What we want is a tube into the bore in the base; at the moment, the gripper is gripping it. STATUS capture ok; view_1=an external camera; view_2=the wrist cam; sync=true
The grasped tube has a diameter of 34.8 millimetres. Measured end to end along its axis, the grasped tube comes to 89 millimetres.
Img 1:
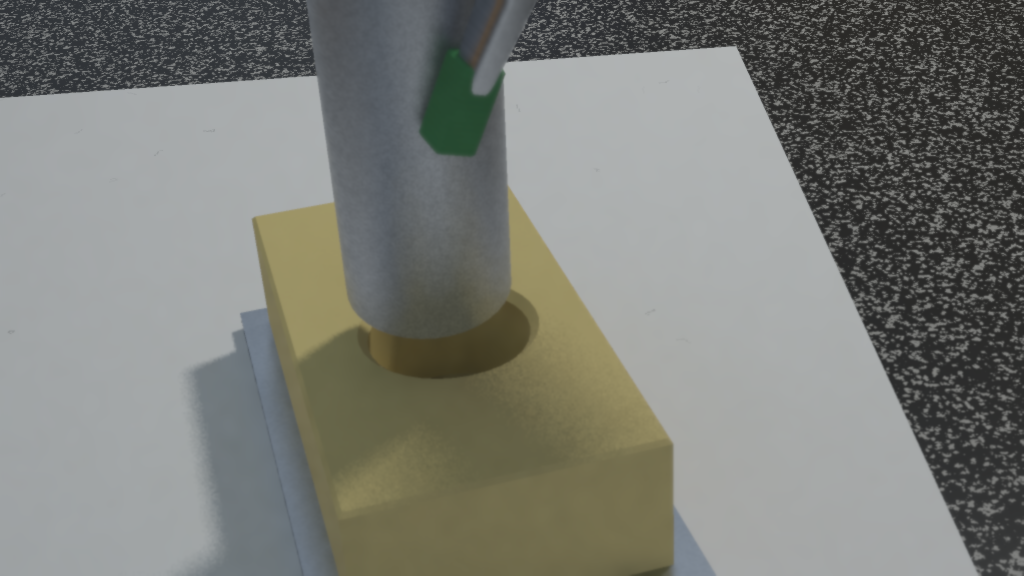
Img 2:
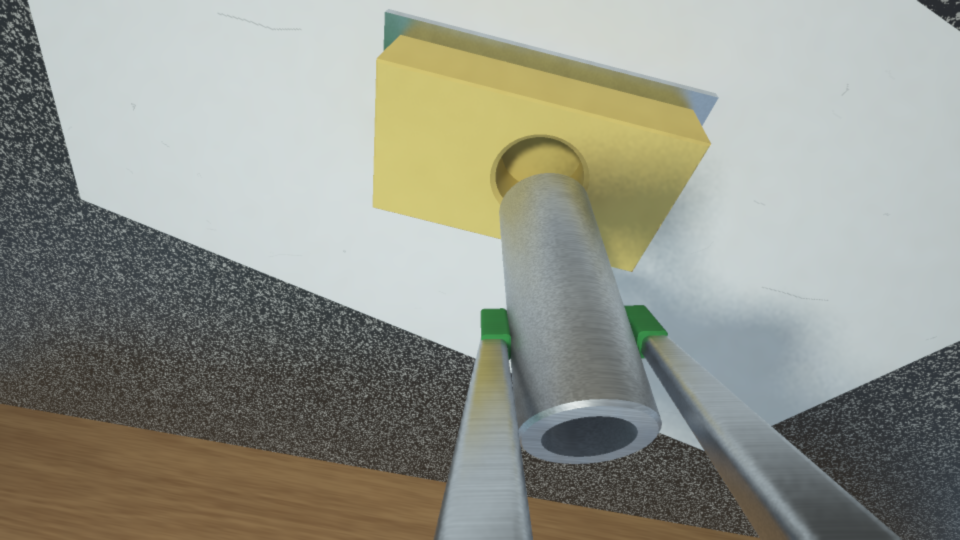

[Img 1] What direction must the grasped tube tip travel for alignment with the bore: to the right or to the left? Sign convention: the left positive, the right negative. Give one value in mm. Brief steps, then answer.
Tip at (429, 282), bore at (448, 326)
Gap along the axis ≈ 14.4 mm
Pushed straight in, it lands at (434, 339)
Its miss has a component of 14.6 px to the left
Scale that way ≈ 4.61 px/mm
Offset = 14.6 / 4.61 = 3.2 mm
Answer: -3.2
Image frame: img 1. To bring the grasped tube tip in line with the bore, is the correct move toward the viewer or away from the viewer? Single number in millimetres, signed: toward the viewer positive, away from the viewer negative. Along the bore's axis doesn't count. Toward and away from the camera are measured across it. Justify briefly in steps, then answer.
Img 1: tip at (429, 282), bore at (448, 326)
Img 2: tip at (543, 211), bore at (538, 181)
Let g be the gap along the axis, d the offset away from img 1's camera, and s the offset to the right in img 1
s ≈ -3.2 mm
In img 1 it looks 9.7 mm out along the axis: 0.84 g + 0.54 d = 9.7
In img 2 it looks 3.1 mm across the axis (right is positive): -0.92 d + 0.38 s = 3.1
Solving: g = 14.6 mm, d = -4.7 mm
Answer: -4.7
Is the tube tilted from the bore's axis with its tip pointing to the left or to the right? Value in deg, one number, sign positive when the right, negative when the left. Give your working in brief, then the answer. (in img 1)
Tip at (429, 282)
50 mm back along its center line: (411, 81)
If it were straight, that would be at (406, 61)
The difference has a component of 3.1 px to the right
At about 5.25 px/mm, that's 3.1 / 5.25 = 0.6 mm
Its back end leans asin(0.6 / 50) = 1° that way, so its tip points to the left
Answer: -1
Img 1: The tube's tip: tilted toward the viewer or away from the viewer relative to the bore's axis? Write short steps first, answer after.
If it were straight, the tube would be seen about 59° from end-on
It's seen about 49° from end-on
Its back end leans 59 - 49 = 10° toward the viewer, so its tip points away from the viewer
Answer: away
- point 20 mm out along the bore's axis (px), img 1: (440, 247)
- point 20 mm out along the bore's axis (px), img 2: (536, 209)
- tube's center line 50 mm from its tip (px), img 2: (563, 312)
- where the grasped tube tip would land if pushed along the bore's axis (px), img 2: (545, 191)
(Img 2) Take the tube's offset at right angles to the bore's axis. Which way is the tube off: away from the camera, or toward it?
away
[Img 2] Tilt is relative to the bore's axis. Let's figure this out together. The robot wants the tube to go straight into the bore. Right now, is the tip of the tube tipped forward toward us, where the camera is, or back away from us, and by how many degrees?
Forward toward us, 3 degrees.
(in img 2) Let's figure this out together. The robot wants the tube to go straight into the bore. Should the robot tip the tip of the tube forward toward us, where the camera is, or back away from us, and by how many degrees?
Back away from us, 3 degrees.
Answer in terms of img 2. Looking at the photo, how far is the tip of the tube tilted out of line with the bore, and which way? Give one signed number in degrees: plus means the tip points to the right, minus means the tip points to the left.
-9°
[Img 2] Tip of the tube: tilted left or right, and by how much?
Left by 9°
